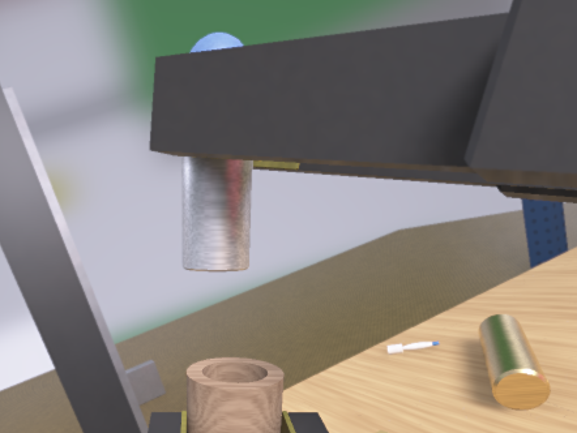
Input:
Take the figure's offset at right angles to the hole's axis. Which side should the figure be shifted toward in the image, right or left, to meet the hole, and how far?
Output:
Right, 5 mm
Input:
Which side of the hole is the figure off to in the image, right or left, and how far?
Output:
Left, 5 mm
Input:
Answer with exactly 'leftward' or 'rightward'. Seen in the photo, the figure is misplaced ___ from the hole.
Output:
leftward
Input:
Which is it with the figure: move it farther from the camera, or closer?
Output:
Move it closer to the camera, 4 mm.
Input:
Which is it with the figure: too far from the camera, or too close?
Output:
Too far from the camera, 4 mm.
